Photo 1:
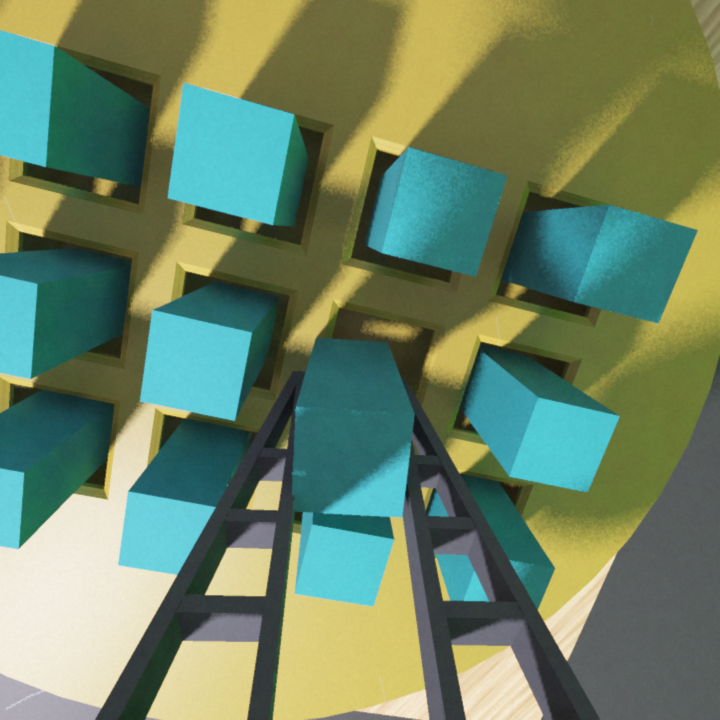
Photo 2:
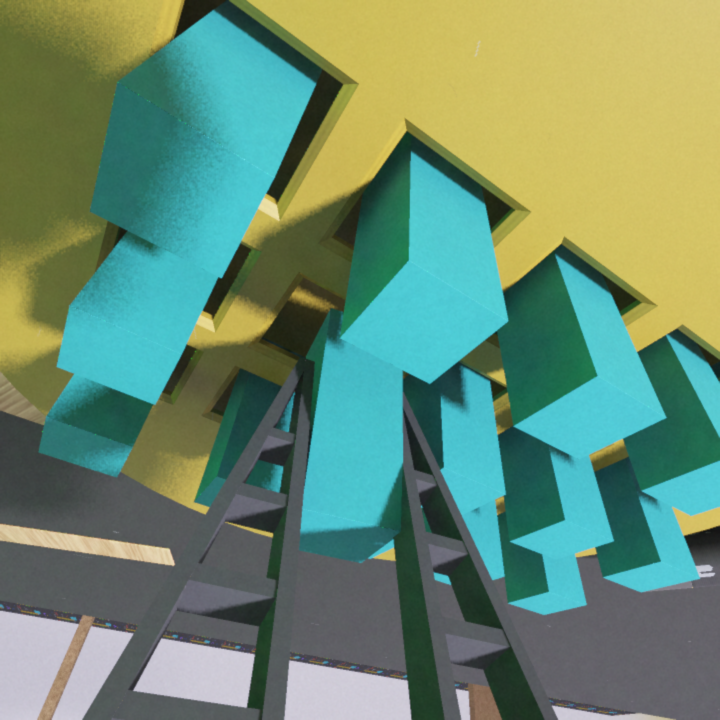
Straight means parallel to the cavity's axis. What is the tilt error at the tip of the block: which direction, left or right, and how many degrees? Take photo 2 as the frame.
Left, 2°
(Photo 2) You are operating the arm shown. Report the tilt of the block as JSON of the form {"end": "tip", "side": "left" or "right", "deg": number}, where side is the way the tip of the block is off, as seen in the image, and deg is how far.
{"end": "tip", "side": "left", "deg": 2}
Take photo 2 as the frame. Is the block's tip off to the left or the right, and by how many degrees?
The left, 2°
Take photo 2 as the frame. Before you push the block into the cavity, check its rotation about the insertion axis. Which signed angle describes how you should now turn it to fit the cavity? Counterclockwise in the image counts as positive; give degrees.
-9°
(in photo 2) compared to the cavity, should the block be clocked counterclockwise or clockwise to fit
clockwise
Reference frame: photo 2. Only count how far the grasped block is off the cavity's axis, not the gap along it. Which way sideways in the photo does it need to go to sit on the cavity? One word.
left
